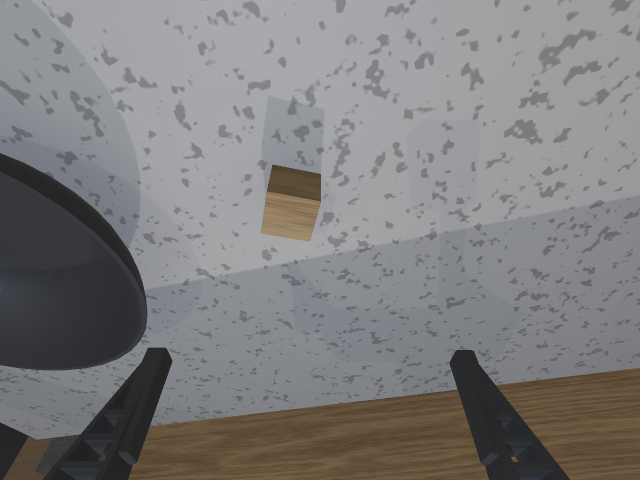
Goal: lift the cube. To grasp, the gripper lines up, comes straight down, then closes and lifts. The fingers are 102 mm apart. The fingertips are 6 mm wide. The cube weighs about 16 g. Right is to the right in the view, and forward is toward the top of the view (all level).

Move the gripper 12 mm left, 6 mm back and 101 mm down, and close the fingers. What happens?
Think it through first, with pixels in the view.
Open fingertips: (208, 206) and (378, 208)
Their height above the table: 17 mm
Way in: clear.
The fingers overlap it by 13 mm from their tips.
Width at the pads: 31 mm
Once gripped, the pads press on it about 10° from head-on.
Weight: about 16 g
Center of mass: (291, 203), 2 mm horizontally from the middle of where it's gripped
The pads can hold that.
Answer: It's held firmly, and lifts cleanly.

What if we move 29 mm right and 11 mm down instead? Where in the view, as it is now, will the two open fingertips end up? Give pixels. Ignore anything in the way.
(255, 327) and (517, 329)

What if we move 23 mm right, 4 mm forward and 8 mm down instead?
(236, 326) and (509, 329)
